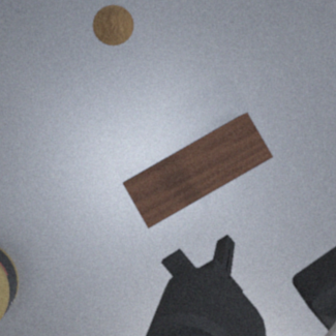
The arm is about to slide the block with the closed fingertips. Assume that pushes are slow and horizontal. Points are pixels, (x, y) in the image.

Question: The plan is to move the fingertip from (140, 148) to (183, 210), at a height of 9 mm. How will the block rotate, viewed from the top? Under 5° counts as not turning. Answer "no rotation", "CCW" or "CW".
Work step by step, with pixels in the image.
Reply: In the image, it goes mostly down.
The center of mass is at (195, 170).
The push's line passes left of the center of mass.
Pushing down, left of the center of mass, turns it counterclockwise.
Answer: CCW
